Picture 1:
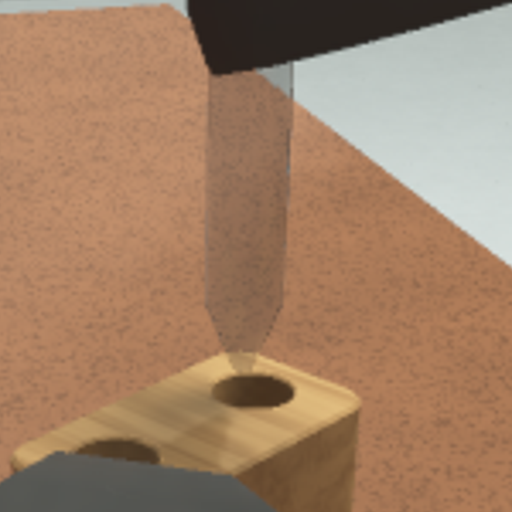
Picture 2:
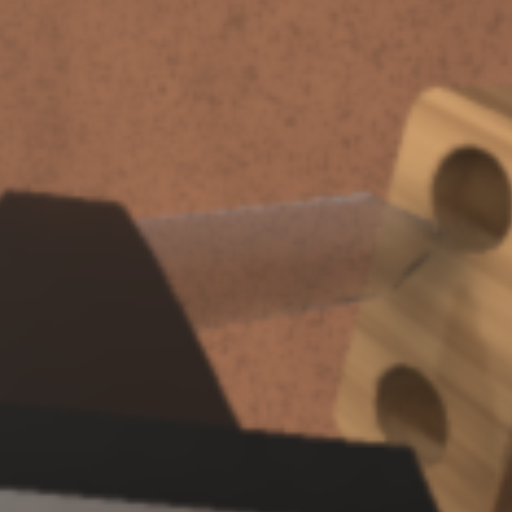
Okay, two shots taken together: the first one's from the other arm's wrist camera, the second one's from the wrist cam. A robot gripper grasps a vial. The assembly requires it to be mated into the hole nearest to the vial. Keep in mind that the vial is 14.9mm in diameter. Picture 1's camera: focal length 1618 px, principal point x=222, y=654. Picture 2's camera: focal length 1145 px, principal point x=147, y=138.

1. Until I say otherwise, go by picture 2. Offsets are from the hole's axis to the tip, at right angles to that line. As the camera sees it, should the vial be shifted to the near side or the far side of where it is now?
the near side

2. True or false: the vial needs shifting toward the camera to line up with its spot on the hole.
True

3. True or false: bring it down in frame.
False

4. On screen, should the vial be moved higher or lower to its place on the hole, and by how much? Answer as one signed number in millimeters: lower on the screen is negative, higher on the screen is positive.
+4.7 mm

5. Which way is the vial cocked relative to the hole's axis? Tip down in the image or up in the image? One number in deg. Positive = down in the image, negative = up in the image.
0

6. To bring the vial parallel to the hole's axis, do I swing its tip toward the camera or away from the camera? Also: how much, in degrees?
0 deg
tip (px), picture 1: x=241, y=368
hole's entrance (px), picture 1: x=253, y=389
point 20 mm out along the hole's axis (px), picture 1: x=256, y=294
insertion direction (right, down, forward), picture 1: [-0.02, 0.82, 0.57]
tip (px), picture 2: x=434, y=236
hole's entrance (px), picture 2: x=468, y=200
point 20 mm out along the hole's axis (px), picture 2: x=371, y=212
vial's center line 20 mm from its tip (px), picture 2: x=333, y=251
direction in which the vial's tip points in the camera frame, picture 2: [0.84, -0.06, 0.54]
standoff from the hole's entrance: 6.6 mm
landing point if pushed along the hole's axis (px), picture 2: x=465, y=232
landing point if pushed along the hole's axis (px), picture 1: x=240, y=399

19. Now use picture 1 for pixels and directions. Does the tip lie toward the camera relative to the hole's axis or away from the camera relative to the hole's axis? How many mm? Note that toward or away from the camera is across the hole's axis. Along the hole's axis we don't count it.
4.4 mm toward

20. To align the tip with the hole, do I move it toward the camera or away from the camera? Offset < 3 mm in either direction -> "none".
away
